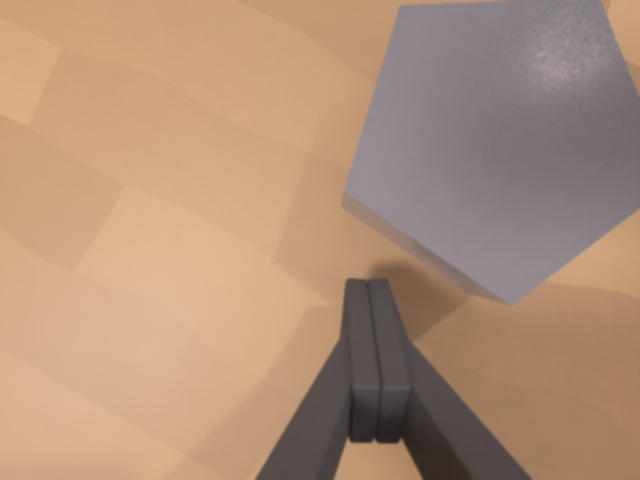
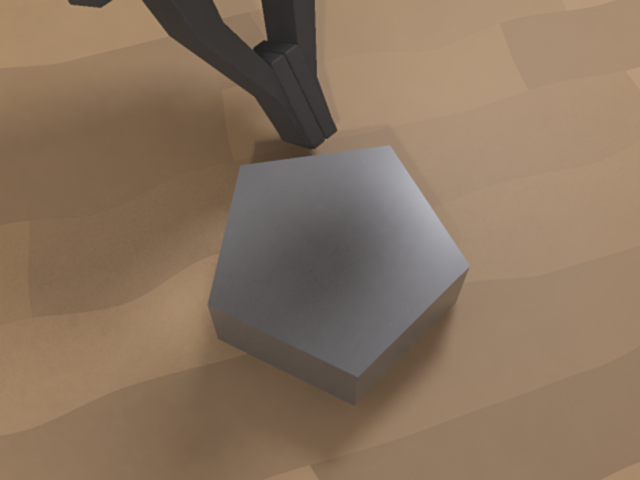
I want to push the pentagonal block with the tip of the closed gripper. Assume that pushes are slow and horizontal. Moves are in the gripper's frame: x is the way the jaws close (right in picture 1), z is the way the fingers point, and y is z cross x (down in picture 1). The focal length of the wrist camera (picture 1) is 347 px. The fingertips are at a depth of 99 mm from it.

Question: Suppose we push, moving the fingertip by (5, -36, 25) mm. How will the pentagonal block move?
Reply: It slides, and turns clockwise by about 35° (seen from above).
